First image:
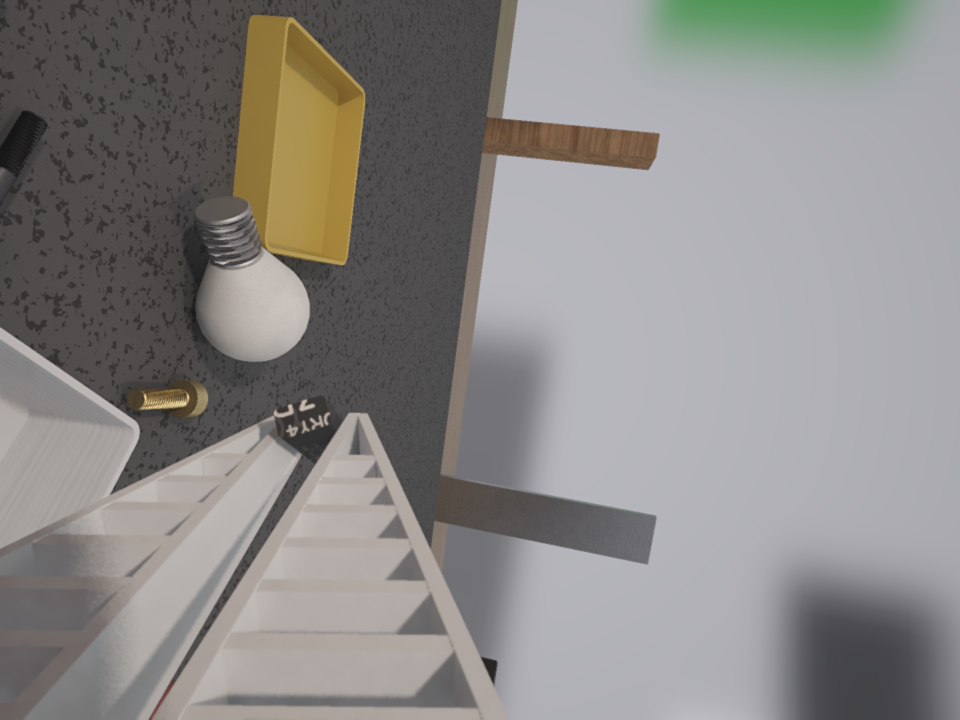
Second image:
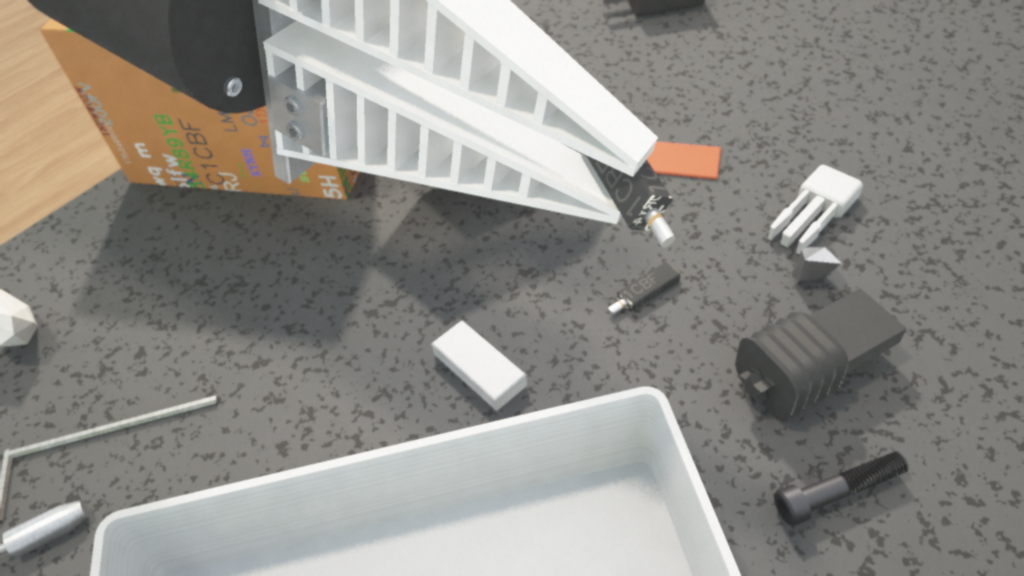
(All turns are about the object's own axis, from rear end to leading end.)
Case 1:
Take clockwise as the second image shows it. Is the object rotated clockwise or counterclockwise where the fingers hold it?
clockwise
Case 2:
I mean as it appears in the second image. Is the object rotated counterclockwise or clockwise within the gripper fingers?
clockwise
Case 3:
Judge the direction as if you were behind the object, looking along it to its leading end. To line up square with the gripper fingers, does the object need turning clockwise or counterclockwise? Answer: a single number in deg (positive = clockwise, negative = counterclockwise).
19.8
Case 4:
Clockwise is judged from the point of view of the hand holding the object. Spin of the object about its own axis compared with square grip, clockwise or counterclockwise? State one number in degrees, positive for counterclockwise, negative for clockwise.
19.8
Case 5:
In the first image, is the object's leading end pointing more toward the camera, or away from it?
away
